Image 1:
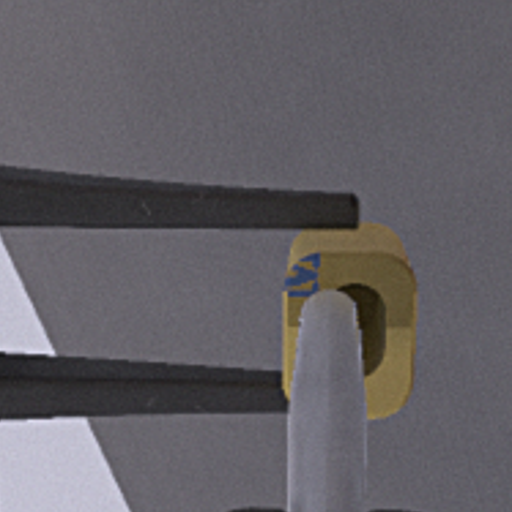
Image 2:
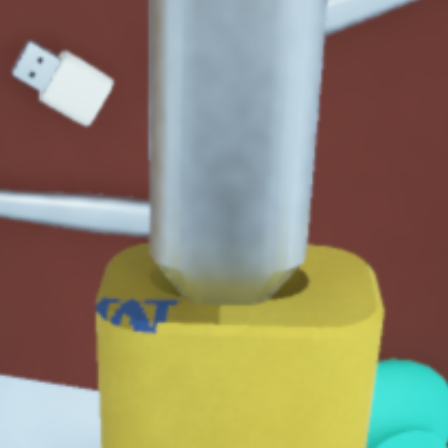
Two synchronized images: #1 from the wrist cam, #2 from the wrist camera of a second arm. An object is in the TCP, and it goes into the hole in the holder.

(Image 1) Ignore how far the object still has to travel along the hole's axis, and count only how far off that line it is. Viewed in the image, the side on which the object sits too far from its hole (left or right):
Left
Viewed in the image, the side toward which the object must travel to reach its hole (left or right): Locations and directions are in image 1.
Right
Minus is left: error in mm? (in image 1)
-4 mm
